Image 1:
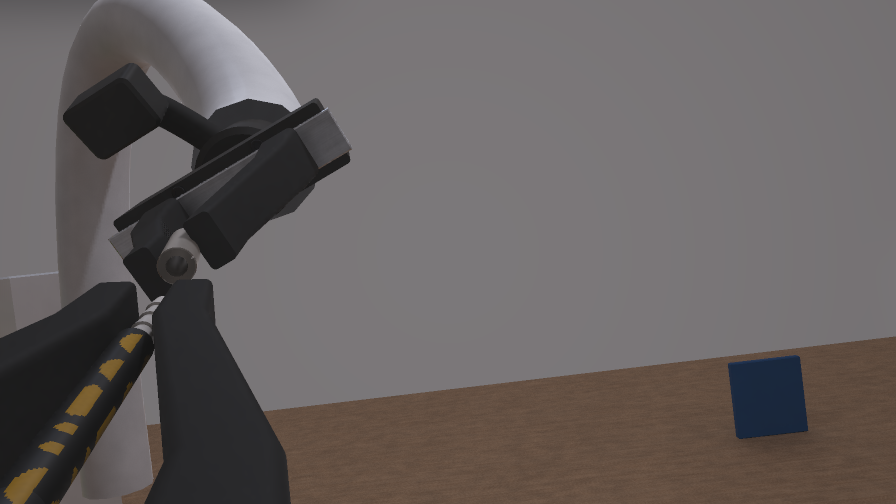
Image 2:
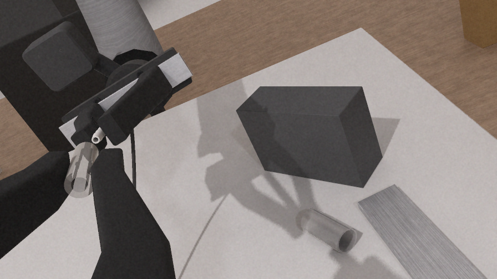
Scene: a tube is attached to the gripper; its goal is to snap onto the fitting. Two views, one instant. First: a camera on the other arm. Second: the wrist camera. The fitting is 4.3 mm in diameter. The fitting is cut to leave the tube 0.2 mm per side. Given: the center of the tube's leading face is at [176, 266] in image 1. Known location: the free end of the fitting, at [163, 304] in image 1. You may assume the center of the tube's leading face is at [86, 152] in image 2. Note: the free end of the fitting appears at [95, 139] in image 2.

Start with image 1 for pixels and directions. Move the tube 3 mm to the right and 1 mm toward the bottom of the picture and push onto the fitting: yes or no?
No. Tilt the tube's tail end 7° to the right and 4° toward the top of the picture, pivoting on its leading end. Then make that move, and push it straight on.
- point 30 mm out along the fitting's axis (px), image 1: [191, 265]
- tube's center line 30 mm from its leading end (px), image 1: [185, 246]
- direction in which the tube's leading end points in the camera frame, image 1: [0.26, 0.16, -0.95]
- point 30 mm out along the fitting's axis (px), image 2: [79, 160]
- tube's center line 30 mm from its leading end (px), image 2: [80, 179]
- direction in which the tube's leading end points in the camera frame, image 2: [-0.29, -0.25, 0.92]
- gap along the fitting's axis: 27 mm
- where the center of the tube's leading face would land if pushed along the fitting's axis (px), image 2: [99, 135]
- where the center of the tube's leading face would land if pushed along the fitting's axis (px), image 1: [149, 301]
